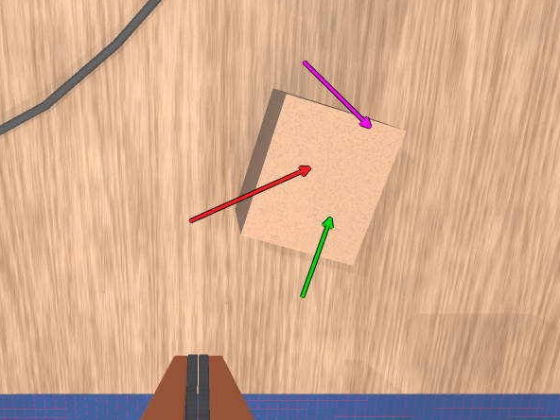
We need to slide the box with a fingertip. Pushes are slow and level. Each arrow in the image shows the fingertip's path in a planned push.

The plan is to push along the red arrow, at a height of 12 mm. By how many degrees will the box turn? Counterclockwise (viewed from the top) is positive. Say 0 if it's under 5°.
18
